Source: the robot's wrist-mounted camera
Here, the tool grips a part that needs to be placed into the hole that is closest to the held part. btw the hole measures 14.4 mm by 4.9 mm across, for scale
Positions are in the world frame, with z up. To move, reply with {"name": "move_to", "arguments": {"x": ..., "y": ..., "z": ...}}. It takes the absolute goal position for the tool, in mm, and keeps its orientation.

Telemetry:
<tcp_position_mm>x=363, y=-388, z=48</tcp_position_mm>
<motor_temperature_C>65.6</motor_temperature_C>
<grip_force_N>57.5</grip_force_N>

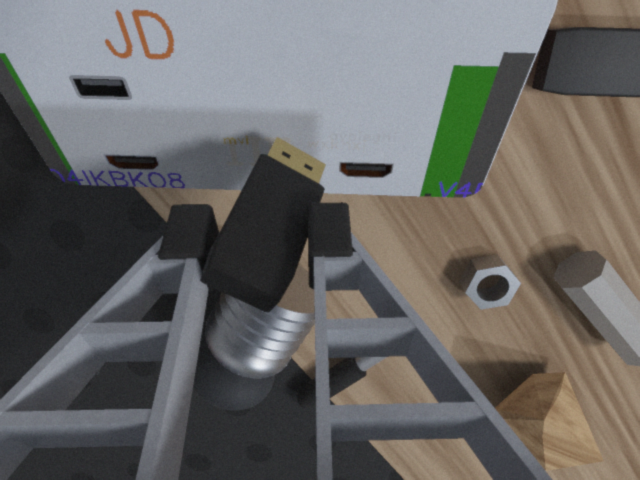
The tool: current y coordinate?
-388 mm
